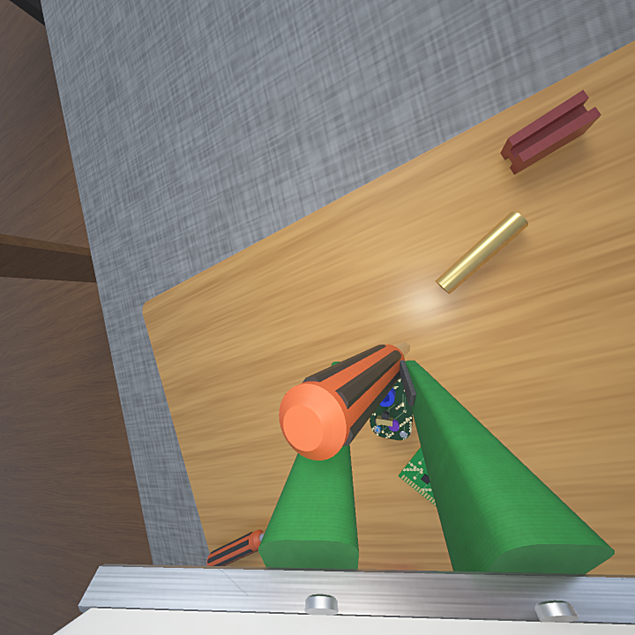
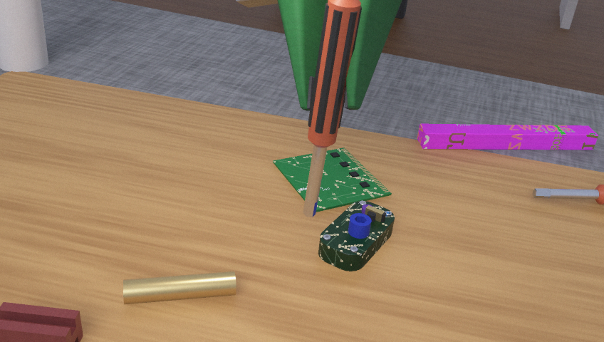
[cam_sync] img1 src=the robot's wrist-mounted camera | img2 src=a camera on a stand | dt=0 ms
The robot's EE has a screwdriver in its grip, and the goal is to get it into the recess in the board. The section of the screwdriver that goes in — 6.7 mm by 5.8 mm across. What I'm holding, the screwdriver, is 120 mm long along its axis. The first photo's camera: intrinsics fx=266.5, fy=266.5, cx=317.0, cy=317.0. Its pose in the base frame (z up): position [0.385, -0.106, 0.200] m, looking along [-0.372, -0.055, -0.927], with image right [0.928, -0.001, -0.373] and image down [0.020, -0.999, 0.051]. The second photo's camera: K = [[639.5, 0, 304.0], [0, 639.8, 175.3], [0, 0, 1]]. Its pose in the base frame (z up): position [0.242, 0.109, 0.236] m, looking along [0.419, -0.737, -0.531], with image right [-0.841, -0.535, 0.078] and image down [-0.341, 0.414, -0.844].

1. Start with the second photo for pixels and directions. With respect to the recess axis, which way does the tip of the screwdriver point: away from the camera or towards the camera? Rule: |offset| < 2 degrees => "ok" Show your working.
If it were straight, the screwdriver would be seen about 55° from end-on
It's seen about 51° from end-on
Its tail end leans 55 - 51 = 4° towards the camera, so its tip points away from the camera
Answer: away

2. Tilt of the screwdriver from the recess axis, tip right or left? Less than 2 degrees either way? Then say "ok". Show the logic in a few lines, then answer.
Tip at (309,213)
50 mm back along its center line: (322,134)
If it were straight, that would be at (317,130)
The difference has a component of 5.5 px right
At about 2.07 px/mm, that's 5.5 / 2.07 = 2.7 mm
Its tail end leans asin(2.7 / 50) = 3° that way, so its tip points left
Answer: left

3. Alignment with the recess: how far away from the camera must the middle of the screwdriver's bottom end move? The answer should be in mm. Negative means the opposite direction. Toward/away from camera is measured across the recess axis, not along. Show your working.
The second photo: tip at (309,213), recess at (360,219)
The first photo: tip at (404,347), recess at (384,397)
Let g be the gap along the axis, d the offset away from the second photo's camera, and s the offset to the right in the second photo
s ≈ -28.4 mm
In the second photo it looks -1.4 mm out along the axis: 0.82 g + 0.58 d + 0.03 s = -1.4
In the first photo it looks -0.5 mm across the axis (right is positive): 0.72 d - 0.69 s = -0.5
Solving: g = 19.1 mm, d = -27.9 mm
Answer: 27.9
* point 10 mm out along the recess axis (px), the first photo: (382,402)
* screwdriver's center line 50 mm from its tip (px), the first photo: (386,361)
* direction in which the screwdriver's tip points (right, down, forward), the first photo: [0.44, -0.02, 0.90]
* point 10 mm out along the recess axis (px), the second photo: (362,205)
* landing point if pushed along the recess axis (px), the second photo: (306,242)
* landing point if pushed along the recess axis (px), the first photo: (406,342)
